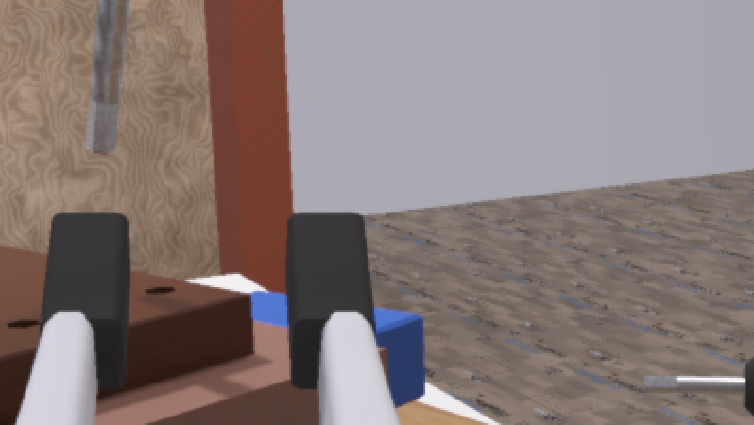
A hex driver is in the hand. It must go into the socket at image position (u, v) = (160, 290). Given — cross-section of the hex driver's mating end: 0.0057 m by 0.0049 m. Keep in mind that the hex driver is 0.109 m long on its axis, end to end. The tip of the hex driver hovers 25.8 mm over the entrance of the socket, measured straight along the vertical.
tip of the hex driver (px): (99, 149)
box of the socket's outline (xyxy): [144, 287, 175, 294]
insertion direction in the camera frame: [0.06, 0.97, 0.23]
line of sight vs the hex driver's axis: 71°
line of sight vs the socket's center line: 77°
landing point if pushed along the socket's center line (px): (110, 282)
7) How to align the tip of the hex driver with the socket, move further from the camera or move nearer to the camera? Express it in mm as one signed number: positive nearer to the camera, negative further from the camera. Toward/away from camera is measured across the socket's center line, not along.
9.9
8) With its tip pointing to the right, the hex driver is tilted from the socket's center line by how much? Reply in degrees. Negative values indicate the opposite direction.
-10
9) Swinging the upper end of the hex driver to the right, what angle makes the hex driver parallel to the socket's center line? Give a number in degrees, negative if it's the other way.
-10
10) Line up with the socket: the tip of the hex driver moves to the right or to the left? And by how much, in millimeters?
9.3 mm right
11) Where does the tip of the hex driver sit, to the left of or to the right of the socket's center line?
left
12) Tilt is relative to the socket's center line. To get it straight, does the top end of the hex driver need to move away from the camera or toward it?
Away
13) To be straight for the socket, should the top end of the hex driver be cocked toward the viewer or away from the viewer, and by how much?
Away from the viewer, 11°
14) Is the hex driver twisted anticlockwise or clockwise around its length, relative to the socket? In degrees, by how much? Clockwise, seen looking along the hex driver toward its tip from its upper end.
Hard to tell from this view: probably between 6° anticlockwise and 35° anticlockwise. A closer look or another angle would help.
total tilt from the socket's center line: 15°
